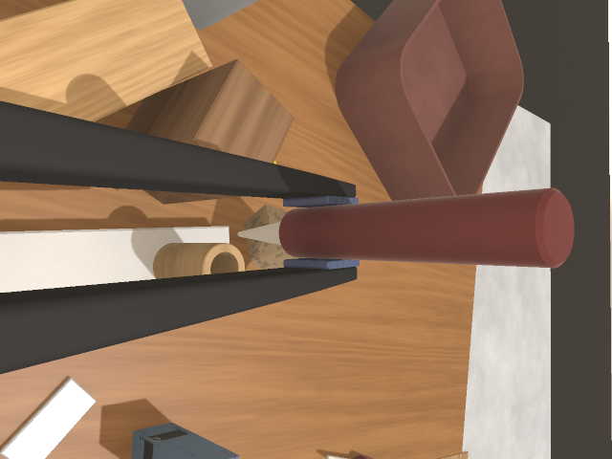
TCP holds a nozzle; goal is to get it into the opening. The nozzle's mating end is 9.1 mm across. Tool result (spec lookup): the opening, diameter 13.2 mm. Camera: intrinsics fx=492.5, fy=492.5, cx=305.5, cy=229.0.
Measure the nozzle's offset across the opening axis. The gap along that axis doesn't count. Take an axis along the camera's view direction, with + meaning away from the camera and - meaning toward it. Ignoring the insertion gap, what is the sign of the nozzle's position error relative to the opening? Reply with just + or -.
-

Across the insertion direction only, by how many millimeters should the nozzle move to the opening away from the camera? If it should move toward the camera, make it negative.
+2.3 mm

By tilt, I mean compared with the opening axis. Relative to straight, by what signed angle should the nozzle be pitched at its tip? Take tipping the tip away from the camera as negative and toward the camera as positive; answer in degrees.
+6°

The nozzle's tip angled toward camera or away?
away
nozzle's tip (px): [239, 234]
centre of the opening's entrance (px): [224, 269]
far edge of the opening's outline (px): [238, 269]
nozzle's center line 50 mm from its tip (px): [334, 232]
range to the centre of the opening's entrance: 19.1 cm
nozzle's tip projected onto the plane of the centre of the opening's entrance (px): [221, 234]
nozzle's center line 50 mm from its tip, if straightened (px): [346, 232]
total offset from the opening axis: 13.3 mm
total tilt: 6°
